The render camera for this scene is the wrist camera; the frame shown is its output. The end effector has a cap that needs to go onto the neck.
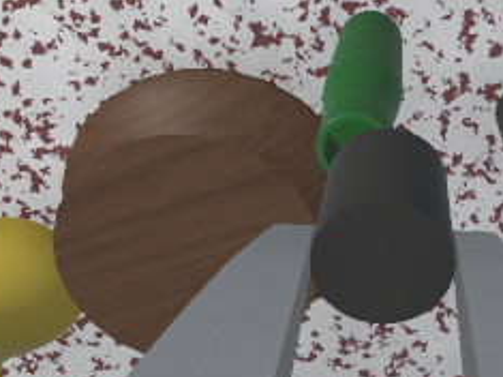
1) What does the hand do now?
Shift the cap 7.7 mm to the left and 8.7 mm further from the camera. Then slide it straight on.
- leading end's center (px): (387, 180)
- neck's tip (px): (354, 149)
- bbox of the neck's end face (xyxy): [315, 113, 392, 183]
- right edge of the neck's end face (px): (392, 153)
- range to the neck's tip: 16.1 cm
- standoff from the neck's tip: 29.4 mm
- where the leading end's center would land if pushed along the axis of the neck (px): (390, 119)
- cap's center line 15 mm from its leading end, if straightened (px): (385, 223)
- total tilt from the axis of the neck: 1°
